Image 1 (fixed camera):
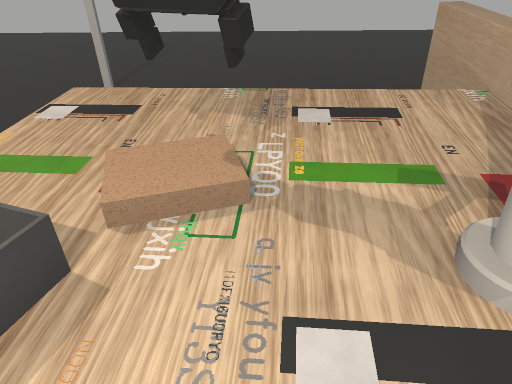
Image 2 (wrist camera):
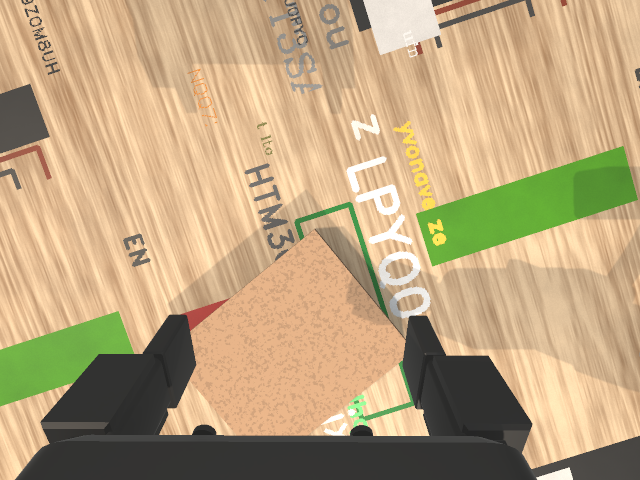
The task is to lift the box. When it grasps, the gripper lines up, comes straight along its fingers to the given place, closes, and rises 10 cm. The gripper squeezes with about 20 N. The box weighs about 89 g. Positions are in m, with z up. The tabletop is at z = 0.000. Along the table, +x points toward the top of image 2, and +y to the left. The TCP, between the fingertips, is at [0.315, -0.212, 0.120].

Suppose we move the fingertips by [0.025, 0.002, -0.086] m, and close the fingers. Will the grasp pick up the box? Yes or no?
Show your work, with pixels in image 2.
Open fingertips: [241, 252] and [368, 253]
Their height above the table: 0.034 m
Way in: clear.
Between the pads: nothing. They close 0.004 m short of it.
Answer: No

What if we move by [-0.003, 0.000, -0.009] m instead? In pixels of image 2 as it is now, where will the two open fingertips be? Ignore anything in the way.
[201, 339] and [399, 340]

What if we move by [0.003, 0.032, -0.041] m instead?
[159, 305] and [319, 306]
